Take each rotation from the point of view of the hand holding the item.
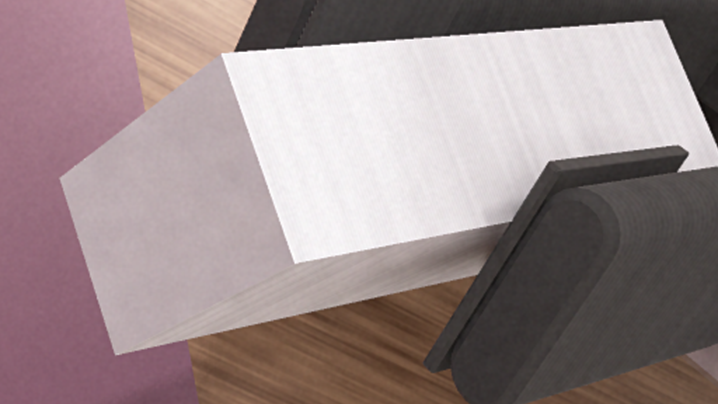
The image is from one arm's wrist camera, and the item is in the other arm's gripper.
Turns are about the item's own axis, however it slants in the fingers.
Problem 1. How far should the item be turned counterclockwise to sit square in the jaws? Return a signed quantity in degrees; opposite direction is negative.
-31.4
